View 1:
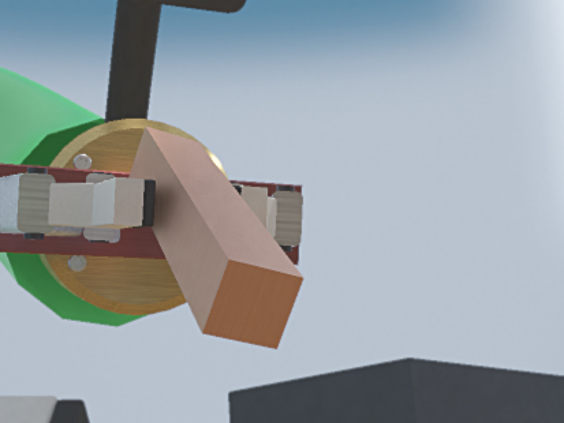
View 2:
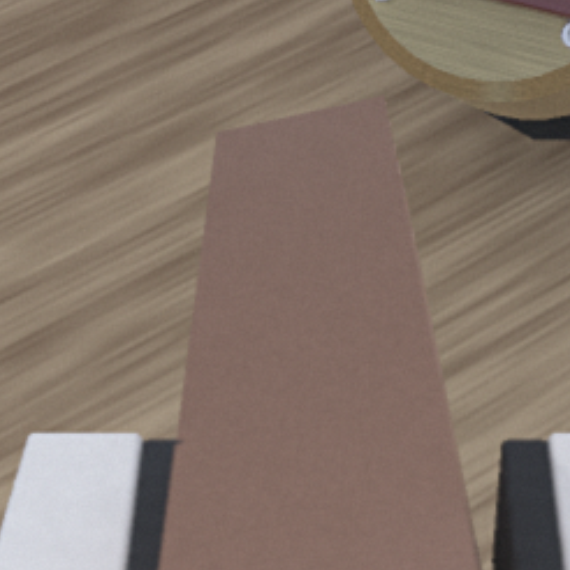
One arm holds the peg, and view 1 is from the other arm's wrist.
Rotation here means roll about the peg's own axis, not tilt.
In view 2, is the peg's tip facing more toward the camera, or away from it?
Away

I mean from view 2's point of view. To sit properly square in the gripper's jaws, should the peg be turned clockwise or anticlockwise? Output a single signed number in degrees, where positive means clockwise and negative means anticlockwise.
12

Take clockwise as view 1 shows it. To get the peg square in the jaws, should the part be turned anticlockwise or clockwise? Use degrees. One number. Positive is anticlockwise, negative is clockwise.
12
